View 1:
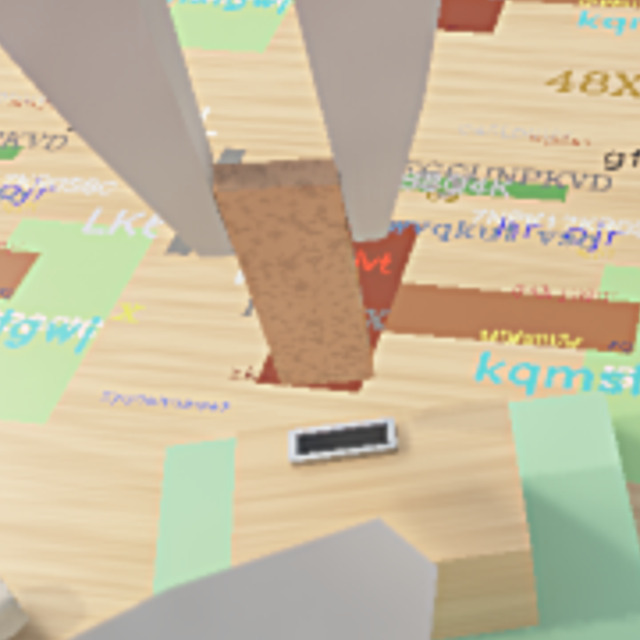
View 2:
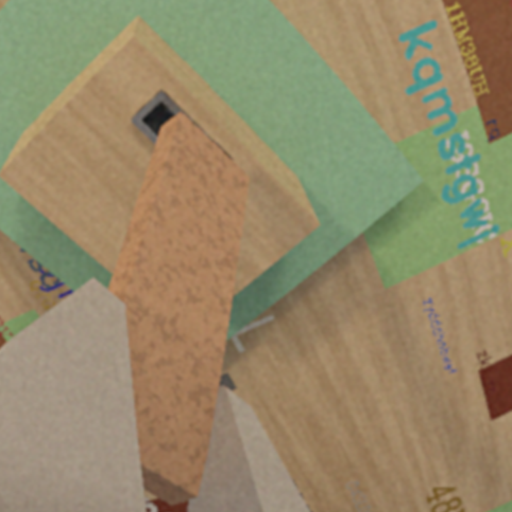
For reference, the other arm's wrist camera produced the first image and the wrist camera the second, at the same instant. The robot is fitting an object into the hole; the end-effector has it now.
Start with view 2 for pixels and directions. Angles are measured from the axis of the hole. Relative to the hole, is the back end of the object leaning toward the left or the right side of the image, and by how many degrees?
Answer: Toward the left side, 13 degrees

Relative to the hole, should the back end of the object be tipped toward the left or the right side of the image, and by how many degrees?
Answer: Toward the right side, 13 degrees

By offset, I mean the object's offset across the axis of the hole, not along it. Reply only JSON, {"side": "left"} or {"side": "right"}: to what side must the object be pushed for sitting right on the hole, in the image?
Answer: {"side": "left"}

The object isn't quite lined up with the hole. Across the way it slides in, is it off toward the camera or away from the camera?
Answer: toward

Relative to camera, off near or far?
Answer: Near

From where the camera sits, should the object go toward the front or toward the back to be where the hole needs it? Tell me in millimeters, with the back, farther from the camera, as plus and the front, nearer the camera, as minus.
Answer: +4.0 mm

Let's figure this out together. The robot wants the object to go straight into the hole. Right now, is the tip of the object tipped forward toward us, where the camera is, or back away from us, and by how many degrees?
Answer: Forward toward us, 14 degrees.

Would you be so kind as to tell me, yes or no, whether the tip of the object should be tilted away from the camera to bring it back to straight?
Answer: Yes
